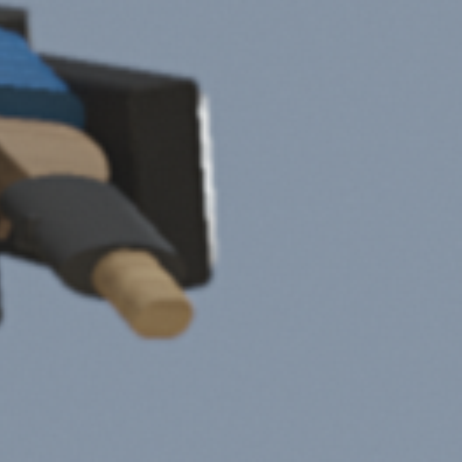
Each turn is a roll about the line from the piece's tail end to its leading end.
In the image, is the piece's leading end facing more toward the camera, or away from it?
Toward
